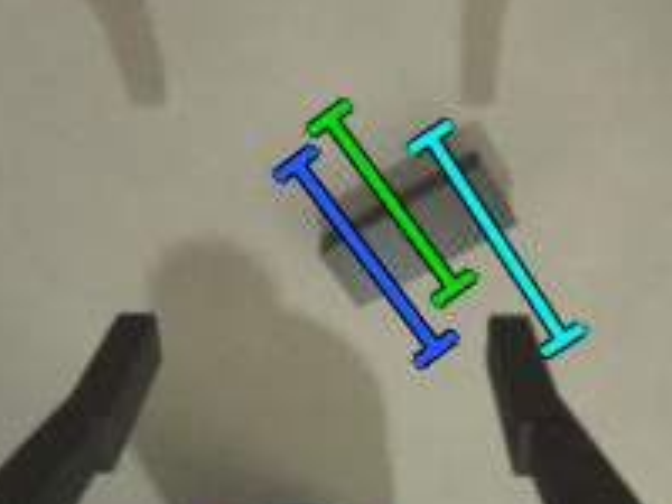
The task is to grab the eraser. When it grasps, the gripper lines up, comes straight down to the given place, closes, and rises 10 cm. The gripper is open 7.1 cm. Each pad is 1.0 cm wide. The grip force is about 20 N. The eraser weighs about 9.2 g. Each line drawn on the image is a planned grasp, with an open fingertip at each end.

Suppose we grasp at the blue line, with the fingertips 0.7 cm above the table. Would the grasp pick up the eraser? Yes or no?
Yes
